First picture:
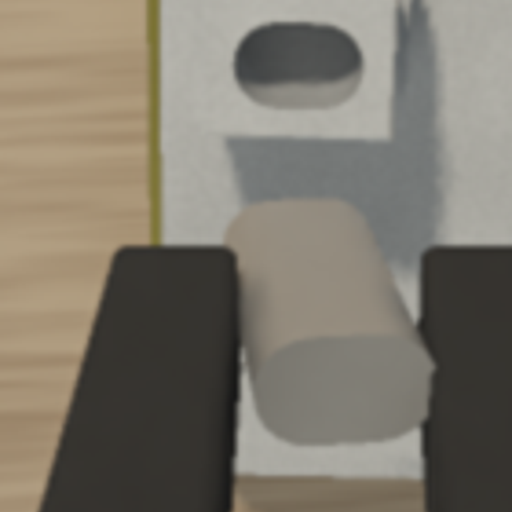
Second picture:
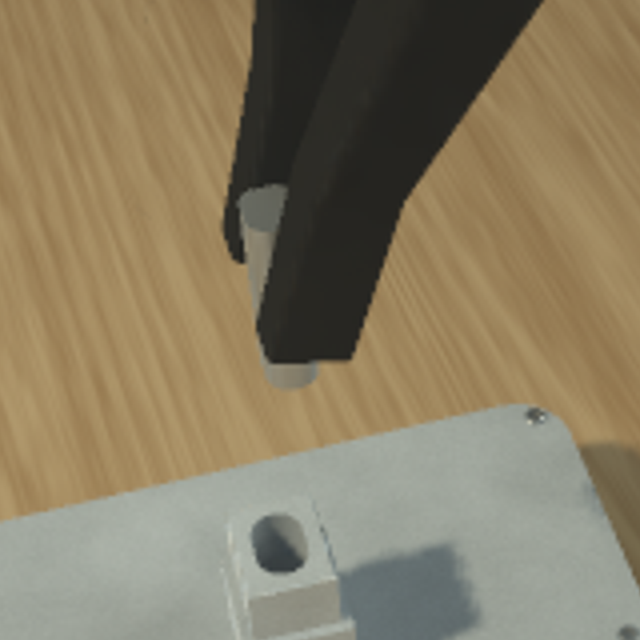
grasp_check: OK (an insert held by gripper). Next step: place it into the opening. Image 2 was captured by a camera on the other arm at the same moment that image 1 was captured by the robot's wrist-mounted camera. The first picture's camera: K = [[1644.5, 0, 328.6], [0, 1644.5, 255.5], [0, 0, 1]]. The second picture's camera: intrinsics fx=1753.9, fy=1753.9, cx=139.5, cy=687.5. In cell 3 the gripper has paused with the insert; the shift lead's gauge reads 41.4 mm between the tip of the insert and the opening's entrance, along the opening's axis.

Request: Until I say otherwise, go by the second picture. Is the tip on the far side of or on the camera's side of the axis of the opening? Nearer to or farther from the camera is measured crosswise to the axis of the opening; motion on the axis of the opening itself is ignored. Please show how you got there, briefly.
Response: The second picture: tip at [289, 365], opening at [279, 543]
The first picture: tip at [297, 245], opening at [298, 66]
Let g be the gap along the axis, d the offset away from the second picture's camera, and s the offset to the right in the second picture
s ≈ 5.2 mm
In the second picture it looks 27.4 mm out along the axis: 0.64 g + 0.77 d - 0.01 s = 27.4
In the first picture it looks 1.0 mm across the axis (right is positive): 1.0 d - 0.07 s = 1.0
Solving: g = 41.3 mm, d = 1.4 mm
Final answer: far side
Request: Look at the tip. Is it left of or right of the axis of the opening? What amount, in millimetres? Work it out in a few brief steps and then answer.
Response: Tip at [289, 365], opening at [279, 543]
Gap along the axis ≈ 41.4 mm
Pushed straight in, it lands at [307, 533]
Its miss has a component of 29.5 px right
Scale that way ≈ 5.72 px/mm
Offset = 29.5 / 5.72 = 5.2 mm
Final answer: right, 5.2 mm
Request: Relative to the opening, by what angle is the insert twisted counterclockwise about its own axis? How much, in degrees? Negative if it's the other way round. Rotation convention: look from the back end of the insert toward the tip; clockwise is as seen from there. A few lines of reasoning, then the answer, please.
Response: Across its tip, its midline runs from [264, 371] to [314, 359]
Matched to the opening, that would run from [263, 370] to [314, 359]
So it's rolled about 2° counterclockwise
Final answer: +2
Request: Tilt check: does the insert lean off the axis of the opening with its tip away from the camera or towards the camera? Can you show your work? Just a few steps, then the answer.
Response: If it were straight, the insert would be seen about 45° from end-on
It's seen about 53° from end-on
Its back end leans 53 - 45 = 8° away from the camera, so its tip points towards the camera
Final answer: towards
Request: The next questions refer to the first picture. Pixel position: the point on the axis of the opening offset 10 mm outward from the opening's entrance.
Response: [296, 89]
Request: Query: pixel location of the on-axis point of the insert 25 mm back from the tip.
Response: [338, 369]
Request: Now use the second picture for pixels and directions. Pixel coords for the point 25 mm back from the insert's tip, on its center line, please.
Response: [271, 228]
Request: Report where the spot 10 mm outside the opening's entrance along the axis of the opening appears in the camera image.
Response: [274, 506]
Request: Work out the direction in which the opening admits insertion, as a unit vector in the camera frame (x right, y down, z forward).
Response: [0.15, 0.57, 0.81]
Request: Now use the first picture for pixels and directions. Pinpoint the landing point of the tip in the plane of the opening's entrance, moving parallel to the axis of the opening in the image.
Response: [304, 115]
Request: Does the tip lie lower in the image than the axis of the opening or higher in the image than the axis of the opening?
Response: lower
